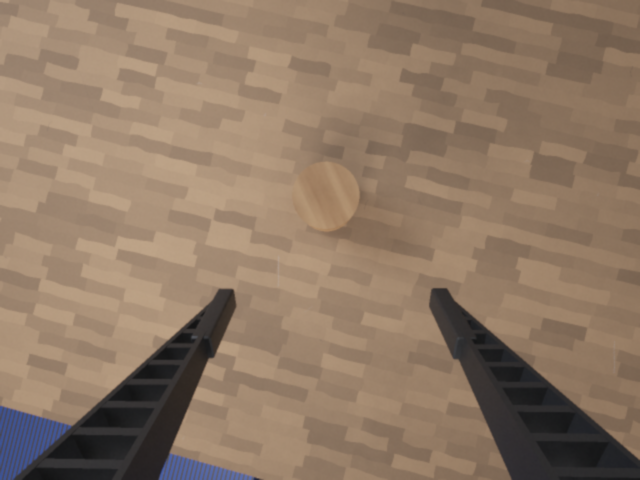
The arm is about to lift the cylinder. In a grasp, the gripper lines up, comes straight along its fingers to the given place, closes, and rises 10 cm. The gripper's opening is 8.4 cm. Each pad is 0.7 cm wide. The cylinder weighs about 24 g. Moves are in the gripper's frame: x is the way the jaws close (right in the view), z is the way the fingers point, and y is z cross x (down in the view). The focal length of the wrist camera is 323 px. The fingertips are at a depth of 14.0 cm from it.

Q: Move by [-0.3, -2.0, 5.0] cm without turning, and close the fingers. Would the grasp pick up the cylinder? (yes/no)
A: no
